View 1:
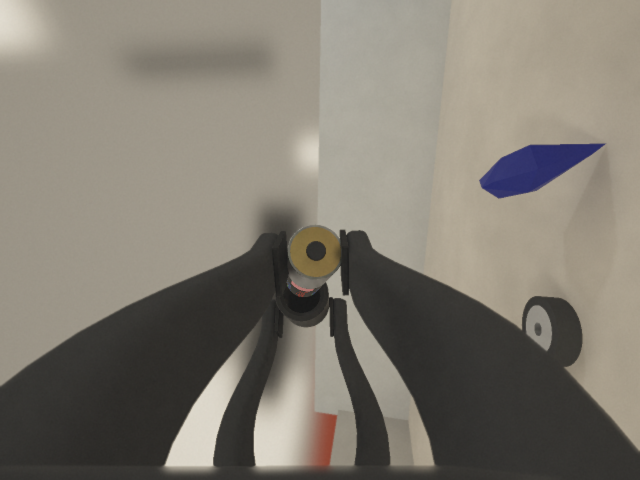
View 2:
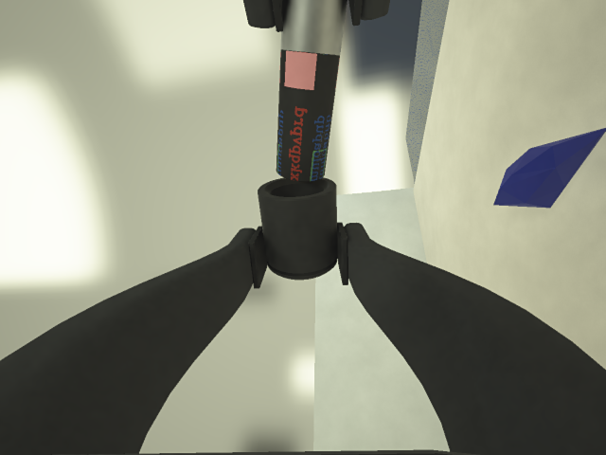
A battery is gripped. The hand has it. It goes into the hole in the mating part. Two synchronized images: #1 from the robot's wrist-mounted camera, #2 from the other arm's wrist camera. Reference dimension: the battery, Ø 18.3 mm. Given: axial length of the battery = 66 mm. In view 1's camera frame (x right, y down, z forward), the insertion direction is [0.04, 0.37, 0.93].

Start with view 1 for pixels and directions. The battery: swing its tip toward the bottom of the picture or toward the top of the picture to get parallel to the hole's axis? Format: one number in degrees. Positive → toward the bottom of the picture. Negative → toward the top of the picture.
6

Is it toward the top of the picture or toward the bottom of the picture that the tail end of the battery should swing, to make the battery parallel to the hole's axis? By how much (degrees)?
6 degrees up

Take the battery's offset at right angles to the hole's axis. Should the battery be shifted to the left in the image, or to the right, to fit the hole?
It should be shifted to the left.

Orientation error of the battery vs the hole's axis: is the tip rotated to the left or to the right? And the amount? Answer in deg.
9 degrees left

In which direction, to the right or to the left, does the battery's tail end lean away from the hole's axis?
right

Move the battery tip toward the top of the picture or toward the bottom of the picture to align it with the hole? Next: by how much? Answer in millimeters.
6.7 mm down
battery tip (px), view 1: [303, 279]
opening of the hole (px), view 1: [301, 293]
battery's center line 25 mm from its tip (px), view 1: [307, 271]
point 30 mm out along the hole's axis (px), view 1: [295, 279]
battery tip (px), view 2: [300, 172]
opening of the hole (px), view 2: [296, 186]
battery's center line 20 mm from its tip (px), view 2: [305, 116]
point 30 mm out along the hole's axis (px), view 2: [289, 94]
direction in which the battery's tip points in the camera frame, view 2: [-0.08, 0.85, 0.53]
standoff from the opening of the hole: 3.2 mm
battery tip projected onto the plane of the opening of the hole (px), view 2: [301, 180]
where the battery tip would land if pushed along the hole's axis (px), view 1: [304, 281]
